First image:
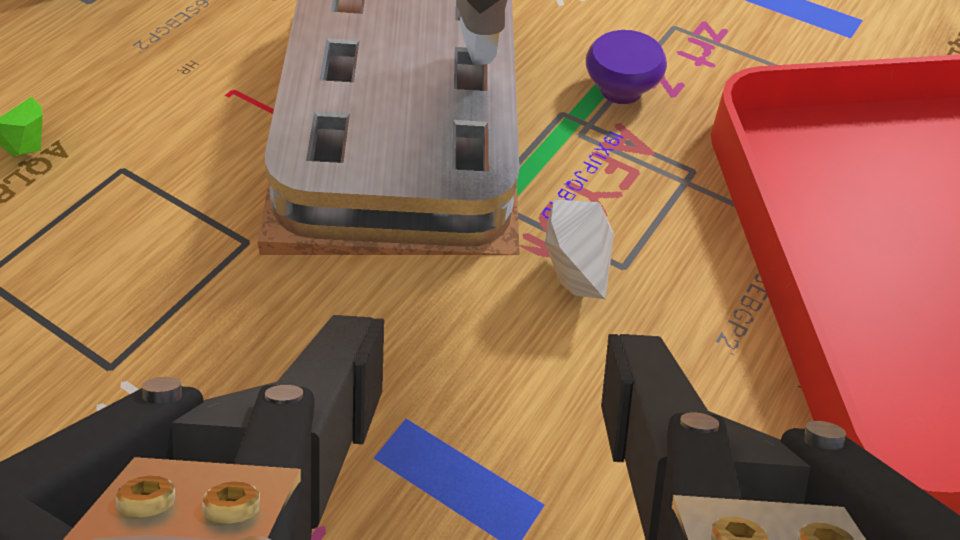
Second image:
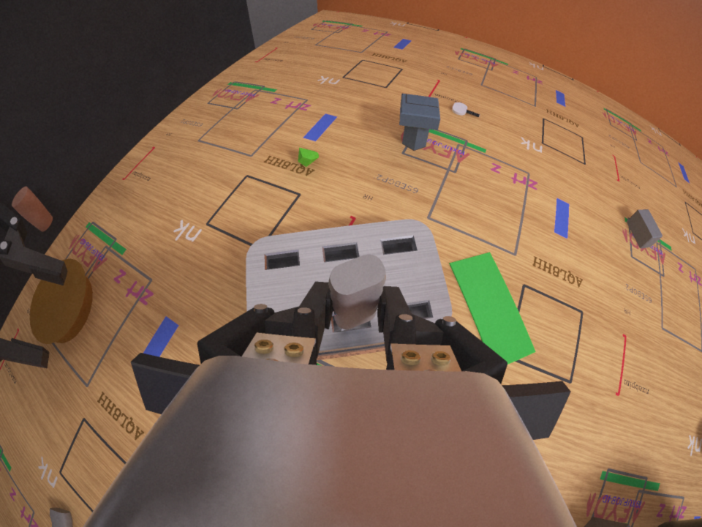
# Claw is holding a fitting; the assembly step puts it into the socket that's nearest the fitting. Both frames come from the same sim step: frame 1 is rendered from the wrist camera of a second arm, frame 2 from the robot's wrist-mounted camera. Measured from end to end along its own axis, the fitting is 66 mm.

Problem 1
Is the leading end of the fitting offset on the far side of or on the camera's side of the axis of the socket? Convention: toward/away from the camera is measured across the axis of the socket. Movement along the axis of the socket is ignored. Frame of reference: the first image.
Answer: Far side

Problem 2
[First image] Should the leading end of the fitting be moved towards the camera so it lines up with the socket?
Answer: Yes

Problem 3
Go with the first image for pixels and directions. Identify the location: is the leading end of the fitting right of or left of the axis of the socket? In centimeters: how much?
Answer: Right, 0.13 cm

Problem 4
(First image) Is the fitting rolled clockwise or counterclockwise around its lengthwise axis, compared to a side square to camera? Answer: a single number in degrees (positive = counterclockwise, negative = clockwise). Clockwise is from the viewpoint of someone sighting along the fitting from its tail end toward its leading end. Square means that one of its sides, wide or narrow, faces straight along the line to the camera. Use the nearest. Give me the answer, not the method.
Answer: 18.6

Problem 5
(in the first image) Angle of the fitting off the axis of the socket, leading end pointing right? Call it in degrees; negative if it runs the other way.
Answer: 0.0

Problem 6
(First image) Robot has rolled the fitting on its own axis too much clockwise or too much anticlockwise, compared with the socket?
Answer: anticlockwise

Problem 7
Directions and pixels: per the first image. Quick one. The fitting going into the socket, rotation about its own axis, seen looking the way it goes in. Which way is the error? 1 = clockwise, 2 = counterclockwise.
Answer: 2

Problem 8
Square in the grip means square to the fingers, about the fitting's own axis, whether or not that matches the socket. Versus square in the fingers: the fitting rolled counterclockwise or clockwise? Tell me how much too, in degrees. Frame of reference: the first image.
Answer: Counterclockwise, 26.8°
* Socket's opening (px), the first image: (470, 68)
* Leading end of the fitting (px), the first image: (476, 51)
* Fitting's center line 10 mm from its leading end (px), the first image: (479, 25)
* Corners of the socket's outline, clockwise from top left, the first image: (457, 48), (484, 50), (484, 89), (457, 87)
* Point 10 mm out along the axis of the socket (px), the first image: (473, 43)
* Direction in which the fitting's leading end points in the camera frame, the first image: [-0.09, 0.61, 0.78]
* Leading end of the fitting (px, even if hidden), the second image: (354, 320)
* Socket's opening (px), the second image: (350, 320)
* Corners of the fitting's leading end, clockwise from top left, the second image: (341, 320), (363, 311), (367, 320), (345, 329)
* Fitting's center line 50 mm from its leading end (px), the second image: (356, 289)
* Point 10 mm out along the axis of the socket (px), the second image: (350, 316)
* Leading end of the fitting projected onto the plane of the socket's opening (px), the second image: (354, 322)
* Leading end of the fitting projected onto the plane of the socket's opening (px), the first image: (475, 64)
